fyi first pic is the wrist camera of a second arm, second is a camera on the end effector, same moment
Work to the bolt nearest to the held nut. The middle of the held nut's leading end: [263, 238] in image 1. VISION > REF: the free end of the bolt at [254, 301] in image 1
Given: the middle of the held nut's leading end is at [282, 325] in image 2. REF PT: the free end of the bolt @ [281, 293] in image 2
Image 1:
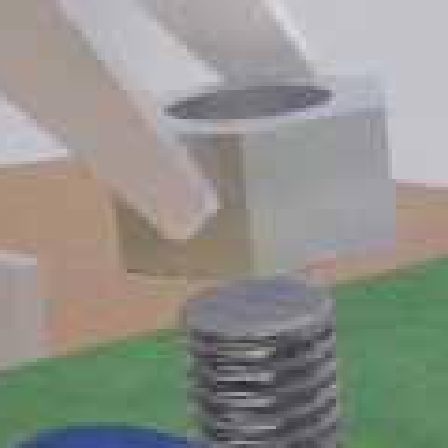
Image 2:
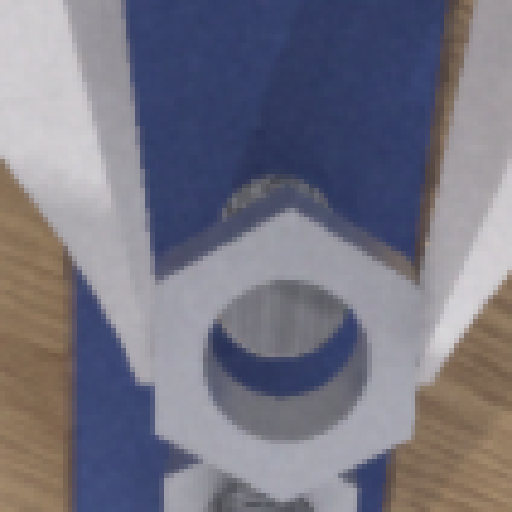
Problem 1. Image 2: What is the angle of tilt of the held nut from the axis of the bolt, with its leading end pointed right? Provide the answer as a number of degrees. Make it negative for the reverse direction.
0
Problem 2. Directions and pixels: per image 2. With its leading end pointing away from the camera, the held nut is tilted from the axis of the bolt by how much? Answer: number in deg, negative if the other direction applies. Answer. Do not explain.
+2
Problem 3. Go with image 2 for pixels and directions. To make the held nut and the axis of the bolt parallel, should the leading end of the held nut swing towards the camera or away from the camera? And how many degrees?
2 deg towards
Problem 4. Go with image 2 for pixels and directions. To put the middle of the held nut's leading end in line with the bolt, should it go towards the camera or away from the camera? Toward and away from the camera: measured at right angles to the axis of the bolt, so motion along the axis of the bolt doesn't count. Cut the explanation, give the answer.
Towards
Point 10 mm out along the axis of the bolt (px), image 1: [249, 224]
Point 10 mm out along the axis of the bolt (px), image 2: [283, 315]
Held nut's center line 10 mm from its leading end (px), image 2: [284, 346]
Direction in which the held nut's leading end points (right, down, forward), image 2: [0.00, -0.44, 0.90]
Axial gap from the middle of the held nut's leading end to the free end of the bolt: 8.3 mm
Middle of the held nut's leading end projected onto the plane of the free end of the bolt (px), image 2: [281, 306]
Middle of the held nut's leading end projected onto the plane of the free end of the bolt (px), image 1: [267, 303]
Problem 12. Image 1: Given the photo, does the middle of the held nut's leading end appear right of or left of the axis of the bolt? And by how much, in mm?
1.6 mm right
